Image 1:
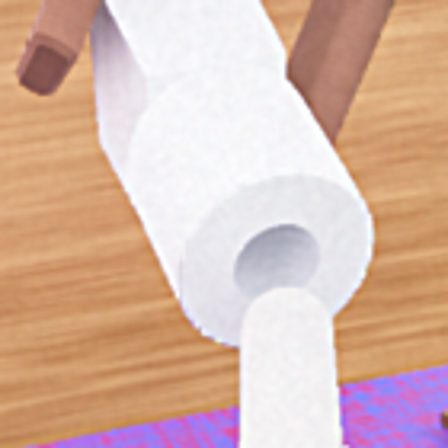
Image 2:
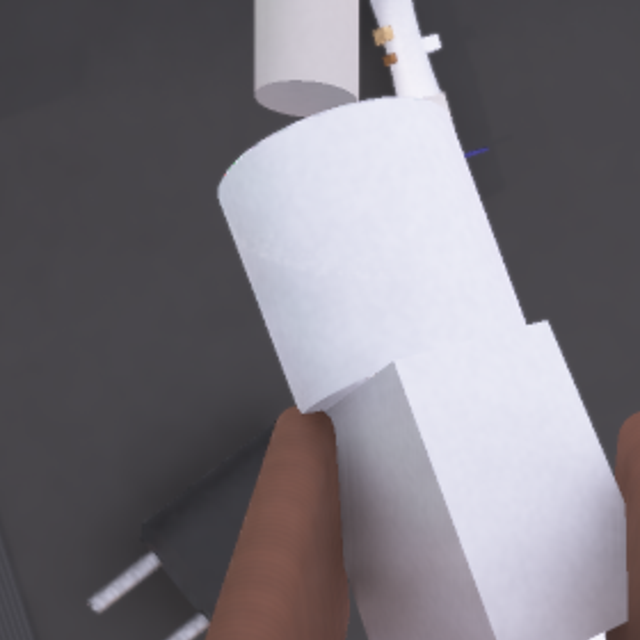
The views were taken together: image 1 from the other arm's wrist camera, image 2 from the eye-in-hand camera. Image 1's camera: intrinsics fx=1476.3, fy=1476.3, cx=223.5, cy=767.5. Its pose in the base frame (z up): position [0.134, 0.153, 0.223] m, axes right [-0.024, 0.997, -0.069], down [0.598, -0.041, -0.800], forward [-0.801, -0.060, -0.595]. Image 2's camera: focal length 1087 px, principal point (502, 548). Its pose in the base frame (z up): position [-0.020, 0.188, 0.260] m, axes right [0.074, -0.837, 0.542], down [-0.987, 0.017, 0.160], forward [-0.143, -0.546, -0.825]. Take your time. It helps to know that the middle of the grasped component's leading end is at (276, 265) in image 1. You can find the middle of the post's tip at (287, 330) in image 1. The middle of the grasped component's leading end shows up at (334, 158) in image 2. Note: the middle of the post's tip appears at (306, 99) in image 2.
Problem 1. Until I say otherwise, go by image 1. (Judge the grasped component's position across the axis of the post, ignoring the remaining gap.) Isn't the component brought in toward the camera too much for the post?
Yes
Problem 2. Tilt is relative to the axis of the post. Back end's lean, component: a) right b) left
b
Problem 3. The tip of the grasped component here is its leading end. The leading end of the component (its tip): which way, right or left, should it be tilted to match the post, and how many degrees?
Left, 17°
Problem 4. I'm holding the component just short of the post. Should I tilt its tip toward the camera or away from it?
Toward the camera.
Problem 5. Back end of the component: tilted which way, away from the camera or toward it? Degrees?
Toward the camera, 12°
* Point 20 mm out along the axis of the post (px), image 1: (283, 237)
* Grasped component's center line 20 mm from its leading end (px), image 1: (214, 146)
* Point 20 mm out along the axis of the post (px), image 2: (306, 350)
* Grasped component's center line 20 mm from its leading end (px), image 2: (424, 399)
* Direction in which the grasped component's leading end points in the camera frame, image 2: [-0.35, -0.94, -0.03]
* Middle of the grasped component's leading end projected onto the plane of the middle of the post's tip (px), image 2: (334, 87)
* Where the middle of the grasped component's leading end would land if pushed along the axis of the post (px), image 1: (277, 291)
